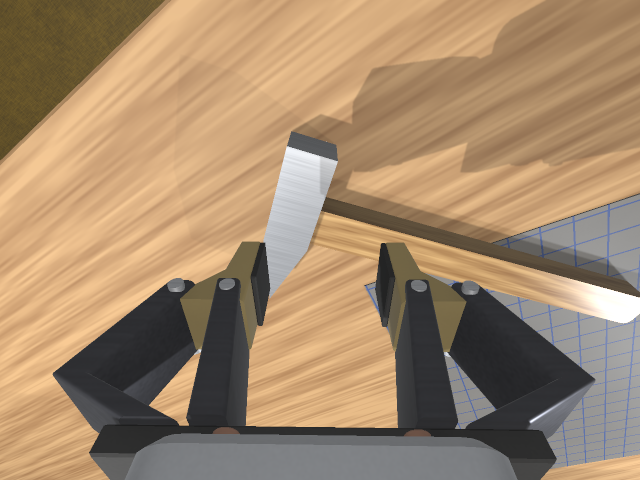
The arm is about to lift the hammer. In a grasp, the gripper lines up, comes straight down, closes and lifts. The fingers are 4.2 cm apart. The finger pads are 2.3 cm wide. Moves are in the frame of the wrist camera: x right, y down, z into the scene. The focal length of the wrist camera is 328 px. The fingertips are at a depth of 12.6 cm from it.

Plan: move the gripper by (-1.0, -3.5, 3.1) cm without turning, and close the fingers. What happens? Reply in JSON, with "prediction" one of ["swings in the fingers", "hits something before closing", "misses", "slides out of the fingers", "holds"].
{"prediction": "misses"}
